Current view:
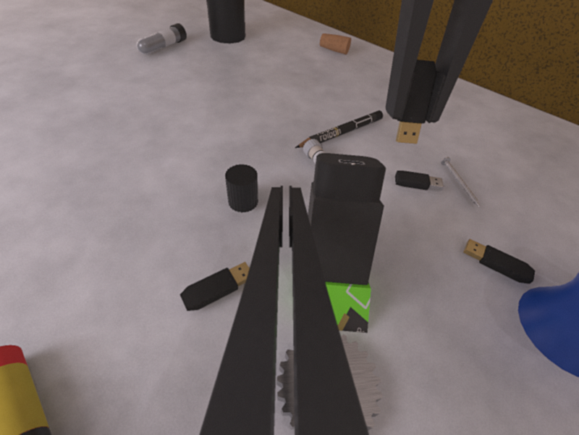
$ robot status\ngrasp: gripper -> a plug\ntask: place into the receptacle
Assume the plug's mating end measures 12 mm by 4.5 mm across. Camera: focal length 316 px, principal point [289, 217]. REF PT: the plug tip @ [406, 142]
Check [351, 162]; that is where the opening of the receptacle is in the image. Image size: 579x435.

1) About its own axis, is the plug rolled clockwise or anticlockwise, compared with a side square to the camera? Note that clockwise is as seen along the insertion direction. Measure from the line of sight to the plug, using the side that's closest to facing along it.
Anticlockwise
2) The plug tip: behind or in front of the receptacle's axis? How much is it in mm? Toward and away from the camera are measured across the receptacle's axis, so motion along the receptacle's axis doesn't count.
Hard to tell from this view: somewhere between 25.0 mm behind and 36.0 mm behind. I'd look again from closer, or from another side.
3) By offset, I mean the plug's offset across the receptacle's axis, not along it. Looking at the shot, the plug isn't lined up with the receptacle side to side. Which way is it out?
Right
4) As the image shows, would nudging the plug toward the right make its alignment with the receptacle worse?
Yes
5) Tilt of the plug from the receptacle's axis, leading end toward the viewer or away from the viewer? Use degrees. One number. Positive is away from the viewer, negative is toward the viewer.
0
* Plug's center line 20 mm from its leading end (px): [413, 107]
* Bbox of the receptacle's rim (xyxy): [339, 160, 363, 164]
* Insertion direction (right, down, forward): [-0.08, 0.92, 0.38]
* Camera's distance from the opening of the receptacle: 17.9 cm
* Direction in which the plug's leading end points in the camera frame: [-0.08, 0.92, 0.38]
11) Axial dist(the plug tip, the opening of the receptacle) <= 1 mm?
No
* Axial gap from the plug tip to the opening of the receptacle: 9.8 mm
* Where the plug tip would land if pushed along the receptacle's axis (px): [402, 158]
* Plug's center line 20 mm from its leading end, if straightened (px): [413, 107]
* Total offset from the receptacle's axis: 43.3 mm
